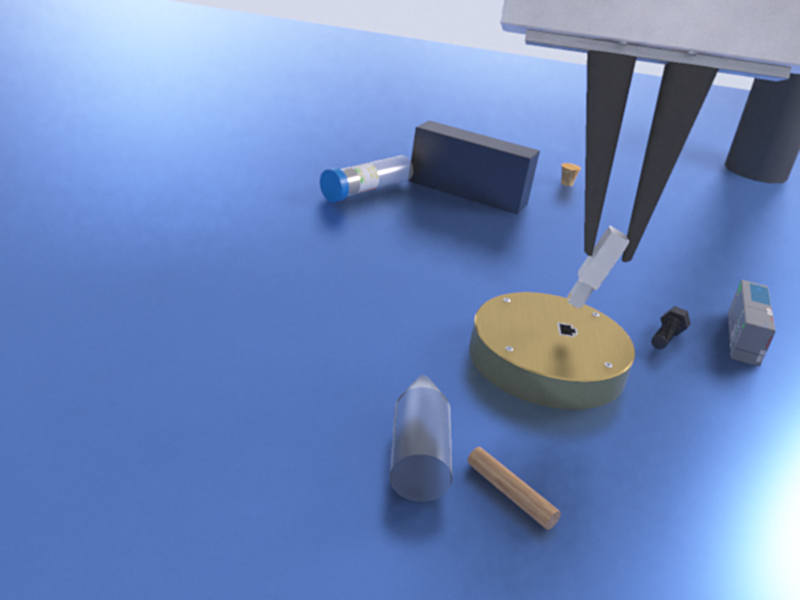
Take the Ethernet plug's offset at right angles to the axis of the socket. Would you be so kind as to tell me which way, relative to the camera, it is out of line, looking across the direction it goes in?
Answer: Away from the camera
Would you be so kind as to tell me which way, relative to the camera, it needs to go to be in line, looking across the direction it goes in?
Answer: Toward the camera
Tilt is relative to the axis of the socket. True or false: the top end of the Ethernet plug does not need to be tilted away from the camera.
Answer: True
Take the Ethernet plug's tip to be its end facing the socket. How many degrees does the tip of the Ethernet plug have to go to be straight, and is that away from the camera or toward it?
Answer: 12°, away from the camera
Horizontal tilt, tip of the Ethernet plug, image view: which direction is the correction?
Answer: Right
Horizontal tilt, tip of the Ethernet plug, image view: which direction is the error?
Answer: Left
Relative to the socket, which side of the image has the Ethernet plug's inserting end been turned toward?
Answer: Left
